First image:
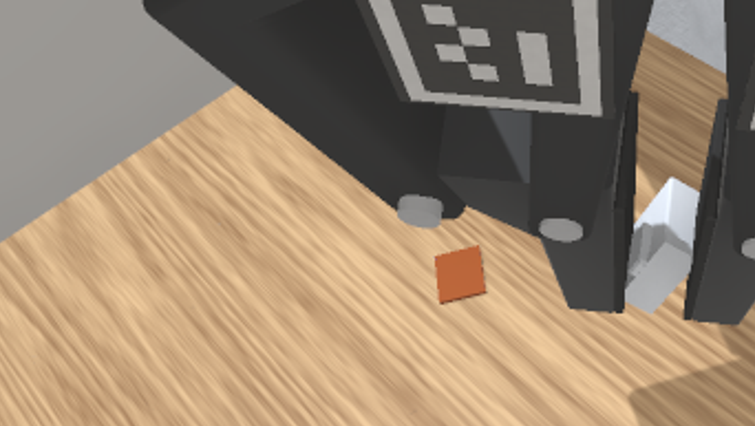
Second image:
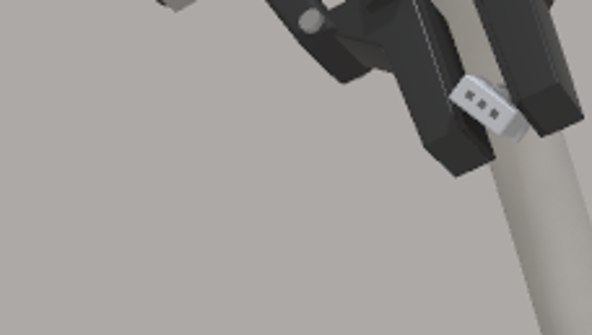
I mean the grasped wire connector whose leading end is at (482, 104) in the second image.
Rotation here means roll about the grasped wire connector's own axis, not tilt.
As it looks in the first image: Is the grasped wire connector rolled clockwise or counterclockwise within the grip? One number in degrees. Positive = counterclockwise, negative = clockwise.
-28
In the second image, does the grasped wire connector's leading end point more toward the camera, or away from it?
Toward
